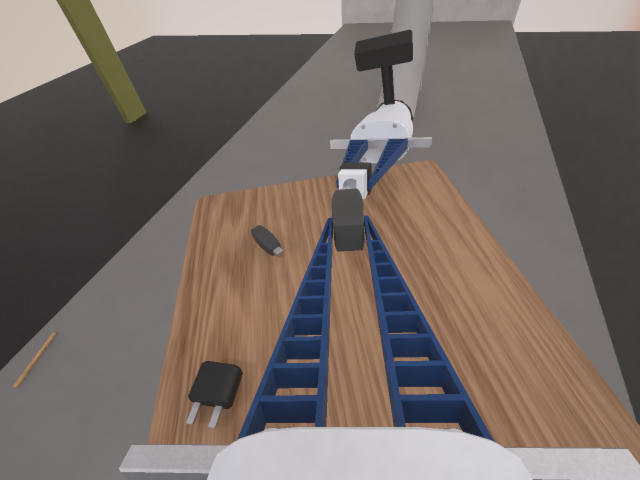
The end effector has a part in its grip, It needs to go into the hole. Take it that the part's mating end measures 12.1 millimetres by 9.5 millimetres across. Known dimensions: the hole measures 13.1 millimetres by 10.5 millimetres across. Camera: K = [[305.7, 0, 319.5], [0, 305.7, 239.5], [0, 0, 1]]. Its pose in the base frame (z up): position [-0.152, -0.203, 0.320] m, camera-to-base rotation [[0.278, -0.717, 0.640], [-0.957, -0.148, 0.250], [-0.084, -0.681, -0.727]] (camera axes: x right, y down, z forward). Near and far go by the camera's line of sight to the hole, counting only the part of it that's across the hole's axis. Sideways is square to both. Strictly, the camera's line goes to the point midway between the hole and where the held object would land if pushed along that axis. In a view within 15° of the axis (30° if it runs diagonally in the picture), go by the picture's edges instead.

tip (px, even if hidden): (346, 194)
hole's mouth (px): (351, 186)
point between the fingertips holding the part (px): (348, 220)
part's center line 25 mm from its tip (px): (347, 209)
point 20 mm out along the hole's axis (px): (345, 197)
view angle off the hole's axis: 24°
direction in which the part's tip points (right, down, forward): [0.05, -0.50, 0.86]
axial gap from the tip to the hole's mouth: 15 mm
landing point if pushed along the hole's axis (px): (351, 186)
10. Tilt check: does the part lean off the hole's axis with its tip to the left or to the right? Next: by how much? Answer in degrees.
12° left
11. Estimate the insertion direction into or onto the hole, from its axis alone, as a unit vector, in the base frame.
[0.96, 0.00, -0.27]
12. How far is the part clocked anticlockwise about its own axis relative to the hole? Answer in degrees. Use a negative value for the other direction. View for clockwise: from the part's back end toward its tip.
0
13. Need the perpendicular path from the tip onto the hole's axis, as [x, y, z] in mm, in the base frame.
[-0.1, -0.2, -0.2]
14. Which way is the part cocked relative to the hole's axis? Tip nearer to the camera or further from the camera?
further
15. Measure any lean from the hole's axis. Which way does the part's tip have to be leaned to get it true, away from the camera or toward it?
Toward
